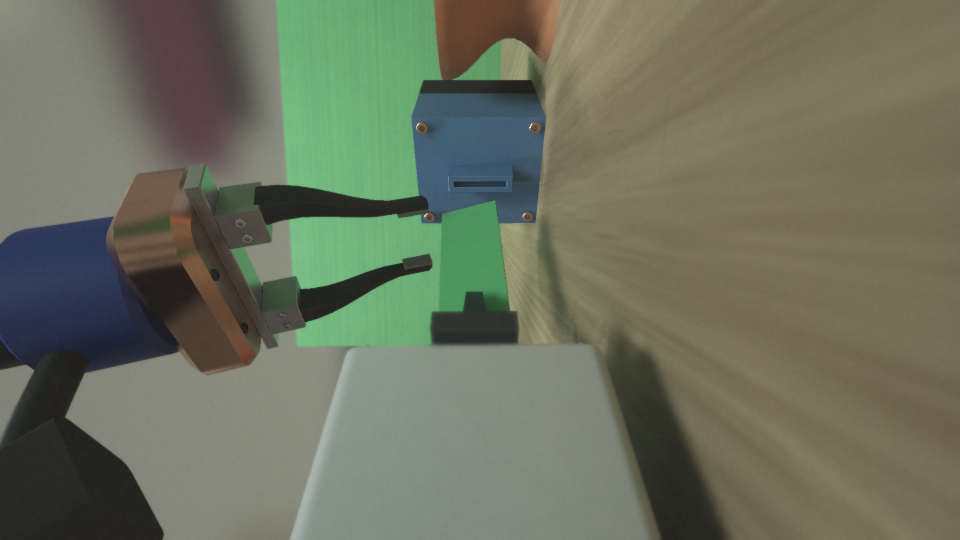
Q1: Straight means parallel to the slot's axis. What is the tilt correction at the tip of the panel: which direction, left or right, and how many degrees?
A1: Right, 2°
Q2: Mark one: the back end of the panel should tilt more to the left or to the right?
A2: left
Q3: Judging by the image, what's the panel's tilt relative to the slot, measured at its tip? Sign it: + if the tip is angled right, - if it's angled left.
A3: -2°
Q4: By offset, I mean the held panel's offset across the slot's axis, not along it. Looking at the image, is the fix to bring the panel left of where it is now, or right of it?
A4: The fix is to bring it right.
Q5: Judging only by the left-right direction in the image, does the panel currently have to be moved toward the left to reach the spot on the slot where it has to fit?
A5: No
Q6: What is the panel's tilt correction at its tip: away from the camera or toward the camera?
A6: The tip needs 5° away from the camera.
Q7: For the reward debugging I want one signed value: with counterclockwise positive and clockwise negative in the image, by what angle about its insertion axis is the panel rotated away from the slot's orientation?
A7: 16°
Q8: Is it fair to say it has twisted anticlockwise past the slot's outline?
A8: Yes
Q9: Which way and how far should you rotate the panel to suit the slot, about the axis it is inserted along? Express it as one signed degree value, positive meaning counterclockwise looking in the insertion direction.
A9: -16°
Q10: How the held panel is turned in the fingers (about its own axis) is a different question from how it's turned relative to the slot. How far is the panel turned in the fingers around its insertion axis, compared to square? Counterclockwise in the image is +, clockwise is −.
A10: 16°
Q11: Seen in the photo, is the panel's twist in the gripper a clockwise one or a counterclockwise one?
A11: It's a counterclockwise twist.
